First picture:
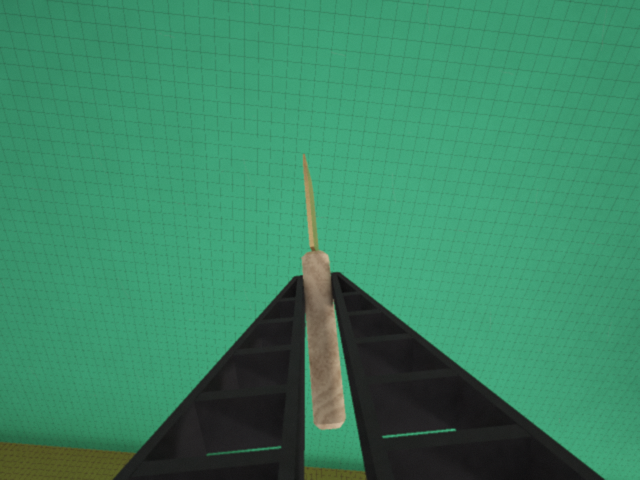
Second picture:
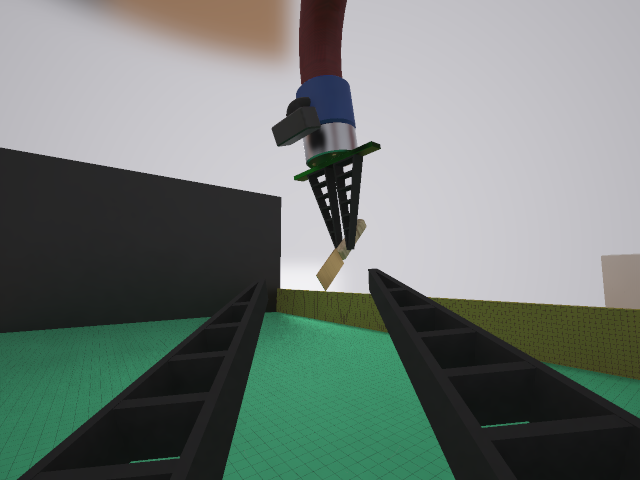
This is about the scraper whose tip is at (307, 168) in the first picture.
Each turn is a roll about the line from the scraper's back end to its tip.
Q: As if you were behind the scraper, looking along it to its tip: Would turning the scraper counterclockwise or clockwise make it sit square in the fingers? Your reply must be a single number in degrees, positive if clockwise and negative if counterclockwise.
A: 5
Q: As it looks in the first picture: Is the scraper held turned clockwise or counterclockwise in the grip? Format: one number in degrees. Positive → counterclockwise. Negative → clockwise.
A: 5
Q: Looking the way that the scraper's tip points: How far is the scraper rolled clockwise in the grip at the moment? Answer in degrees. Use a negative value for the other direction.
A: -5
